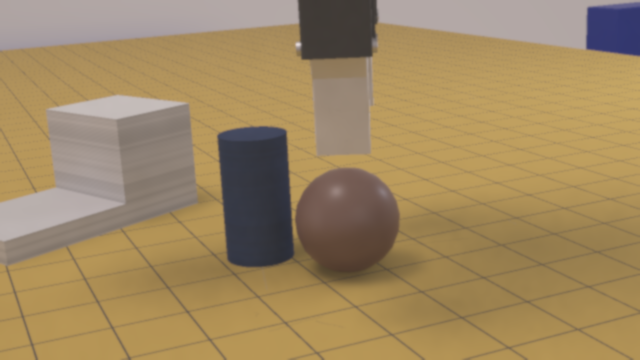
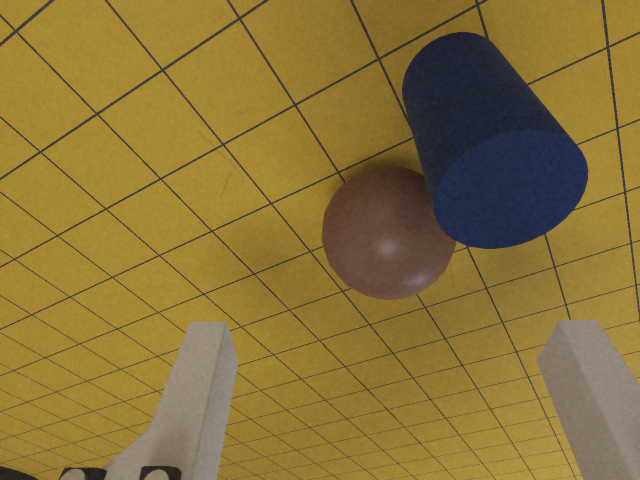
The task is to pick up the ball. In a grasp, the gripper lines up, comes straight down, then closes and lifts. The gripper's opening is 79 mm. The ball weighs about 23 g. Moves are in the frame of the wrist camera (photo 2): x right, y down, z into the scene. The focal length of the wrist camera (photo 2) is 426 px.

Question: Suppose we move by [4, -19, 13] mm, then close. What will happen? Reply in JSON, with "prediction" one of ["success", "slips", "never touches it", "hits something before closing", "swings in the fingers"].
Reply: {"prediction": "slips"}

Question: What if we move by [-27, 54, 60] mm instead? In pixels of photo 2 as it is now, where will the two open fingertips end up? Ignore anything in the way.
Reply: [195, 441] and [395, 443]

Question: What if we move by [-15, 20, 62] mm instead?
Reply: [226, 356] and [424, 356]

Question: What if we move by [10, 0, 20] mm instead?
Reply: [280, 326] and [545, 326]

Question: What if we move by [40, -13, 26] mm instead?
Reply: [376, 281] and [631, 279]

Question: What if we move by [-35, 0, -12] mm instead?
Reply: [68, 355] and [416, 355]
